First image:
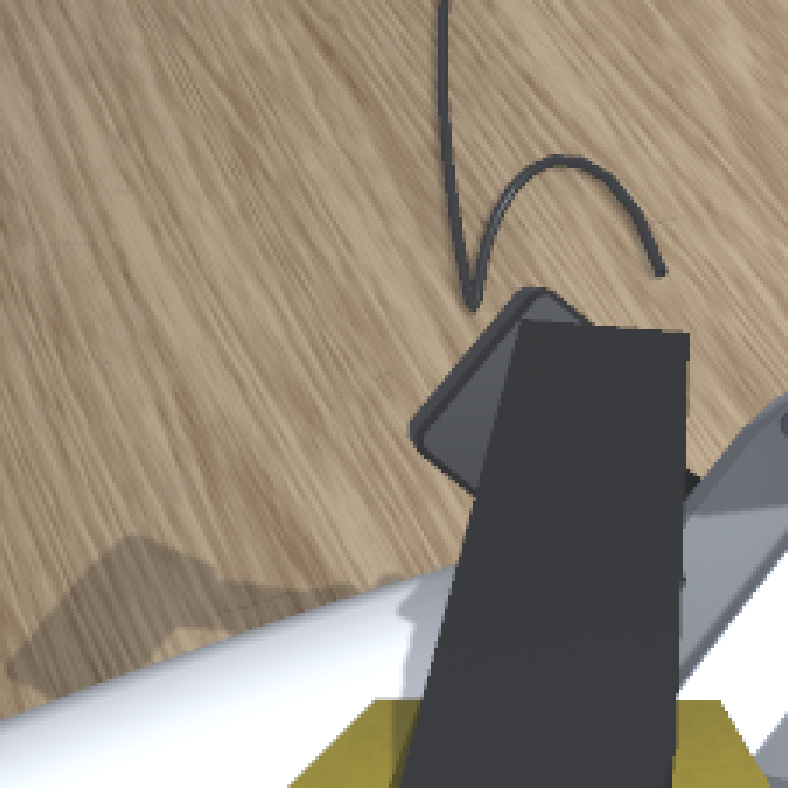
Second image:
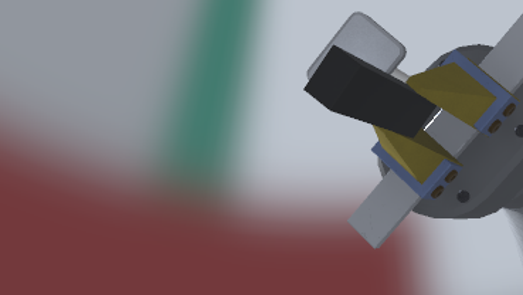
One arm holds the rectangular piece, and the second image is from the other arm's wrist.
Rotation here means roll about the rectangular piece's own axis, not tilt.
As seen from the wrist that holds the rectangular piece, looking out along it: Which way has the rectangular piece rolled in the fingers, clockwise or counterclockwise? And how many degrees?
Clockwise, 4.7 deg
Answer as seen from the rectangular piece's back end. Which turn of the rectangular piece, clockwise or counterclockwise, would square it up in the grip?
Counterclockwise
